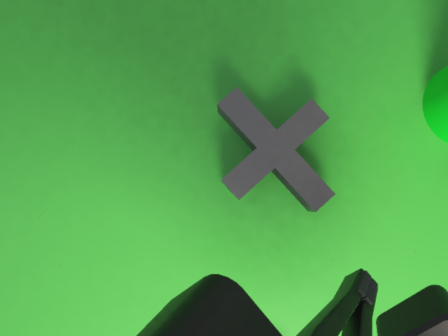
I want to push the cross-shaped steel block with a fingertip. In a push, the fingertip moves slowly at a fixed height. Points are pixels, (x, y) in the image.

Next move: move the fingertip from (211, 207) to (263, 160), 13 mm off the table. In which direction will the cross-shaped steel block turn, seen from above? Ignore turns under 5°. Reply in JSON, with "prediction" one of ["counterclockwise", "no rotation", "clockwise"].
{"prediction": "no rotation"}
